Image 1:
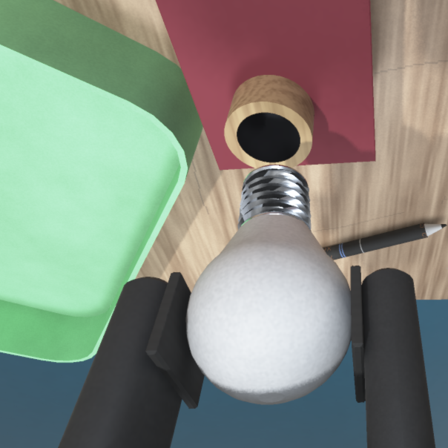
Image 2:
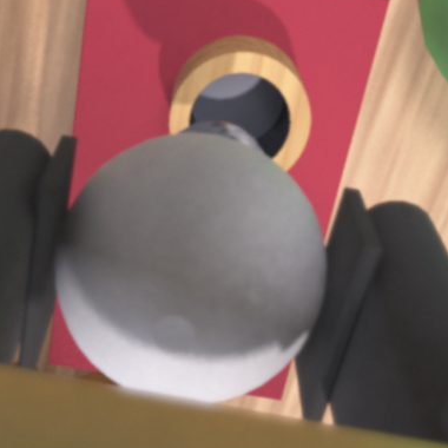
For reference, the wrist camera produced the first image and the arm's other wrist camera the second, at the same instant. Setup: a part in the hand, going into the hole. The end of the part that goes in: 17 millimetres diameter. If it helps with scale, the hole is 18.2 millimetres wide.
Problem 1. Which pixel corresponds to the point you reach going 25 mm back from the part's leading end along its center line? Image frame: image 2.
(198, 232)
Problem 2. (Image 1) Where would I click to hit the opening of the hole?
(268, 138)
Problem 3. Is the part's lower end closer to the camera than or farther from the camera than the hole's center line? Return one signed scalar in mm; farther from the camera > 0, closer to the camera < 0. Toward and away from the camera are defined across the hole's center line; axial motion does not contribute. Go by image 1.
-3.0
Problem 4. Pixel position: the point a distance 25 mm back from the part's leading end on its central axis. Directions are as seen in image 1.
(274, 267)
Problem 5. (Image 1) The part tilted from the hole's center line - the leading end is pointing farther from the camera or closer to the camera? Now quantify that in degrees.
1° farther
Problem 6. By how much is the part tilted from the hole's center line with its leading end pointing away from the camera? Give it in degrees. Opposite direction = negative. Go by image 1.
1
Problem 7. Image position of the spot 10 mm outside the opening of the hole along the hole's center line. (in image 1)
(264, 161)
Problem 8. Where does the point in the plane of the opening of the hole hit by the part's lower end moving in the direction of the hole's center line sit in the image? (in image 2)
(212, 128)
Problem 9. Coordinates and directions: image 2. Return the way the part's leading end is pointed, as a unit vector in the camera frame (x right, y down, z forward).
[0.16, -0.47, 0.87]
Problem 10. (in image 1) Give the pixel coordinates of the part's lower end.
(276, 187)
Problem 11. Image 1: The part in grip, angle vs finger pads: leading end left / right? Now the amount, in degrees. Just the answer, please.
5° left
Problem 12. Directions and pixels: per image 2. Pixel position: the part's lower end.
(212, 170)
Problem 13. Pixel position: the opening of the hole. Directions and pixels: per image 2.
(239, 123)
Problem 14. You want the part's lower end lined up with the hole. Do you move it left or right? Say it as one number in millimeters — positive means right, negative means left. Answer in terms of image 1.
-3.9
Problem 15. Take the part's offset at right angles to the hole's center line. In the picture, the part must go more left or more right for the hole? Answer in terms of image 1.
More left
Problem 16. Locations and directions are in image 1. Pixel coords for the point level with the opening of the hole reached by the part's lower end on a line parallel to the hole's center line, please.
(283, 133)
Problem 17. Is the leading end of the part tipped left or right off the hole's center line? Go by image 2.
right
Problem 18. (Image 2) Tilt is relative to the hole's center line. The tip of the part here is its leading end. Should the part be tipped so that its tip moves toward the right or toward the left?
Its tip should move toward the left.
